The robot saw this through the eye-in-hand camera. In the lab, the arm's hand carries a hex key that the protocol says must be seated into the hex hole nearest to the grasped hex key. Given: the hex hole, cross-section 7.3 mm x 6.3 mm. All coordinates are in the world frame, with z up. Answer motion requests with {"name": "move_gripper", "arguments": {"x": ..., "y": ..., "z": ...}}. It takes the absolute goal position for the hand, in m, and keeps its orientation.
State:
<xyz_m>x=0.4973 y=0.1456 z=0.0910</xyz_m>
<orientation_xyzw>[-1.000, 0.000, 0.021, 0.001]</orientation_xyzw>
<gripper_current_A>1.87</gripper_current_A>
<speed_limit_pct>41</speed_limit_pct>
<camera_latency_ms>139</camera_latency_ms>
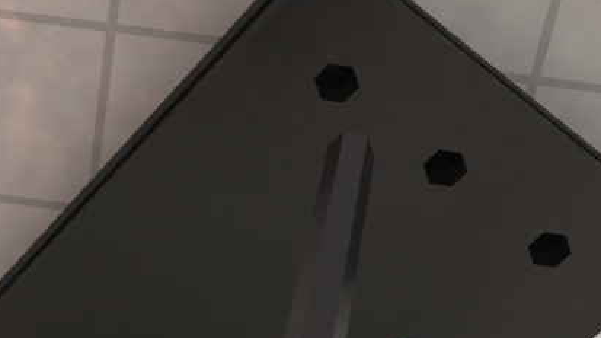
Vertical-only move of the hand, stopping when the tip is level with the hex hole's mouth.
{"name": "move_gripper", "arguments": {"x": 0.4973, "y": 0.1456, "z": 0.0694}}
